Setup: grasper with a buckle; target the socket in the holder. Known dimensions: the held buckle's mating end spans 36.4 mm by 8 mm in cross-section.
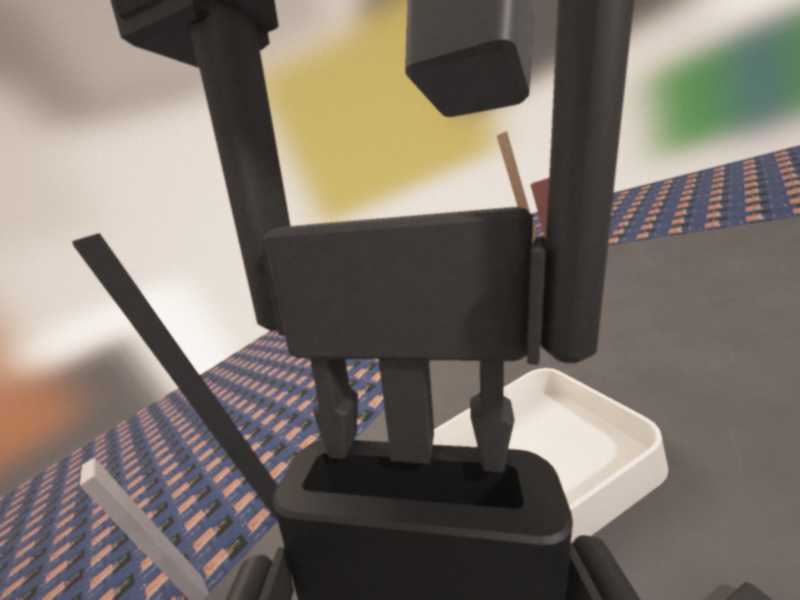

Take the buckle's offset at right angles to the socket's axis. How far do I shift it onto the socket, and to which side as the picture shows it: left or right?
1.4 mm to the left
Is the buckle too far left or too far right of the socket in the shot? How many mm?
Right, 1.4 mm
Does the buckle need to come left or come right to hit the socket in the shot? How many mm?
Left, 1.4 mm
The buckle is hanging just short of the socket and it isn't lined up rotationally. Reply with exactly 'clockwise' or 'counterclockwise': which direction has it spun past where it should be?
clockwise
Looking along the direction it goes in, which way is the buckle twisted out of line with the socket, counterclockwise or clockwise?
It's twisted 2° clockwise out of line.
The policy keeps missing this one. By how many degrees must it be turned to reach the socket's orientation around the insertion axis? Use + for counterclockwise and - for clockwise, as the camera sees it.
2°
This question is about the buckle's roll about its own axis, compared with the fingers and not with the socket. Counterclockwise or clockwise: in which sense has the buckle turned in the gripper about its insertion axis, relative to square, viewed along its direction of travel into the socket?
Counterclockwise
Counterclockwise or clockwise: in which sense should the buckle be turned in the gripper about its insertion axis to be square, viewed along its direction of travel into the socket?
Clockwise
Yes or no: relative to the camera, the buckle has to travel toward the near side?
Yes
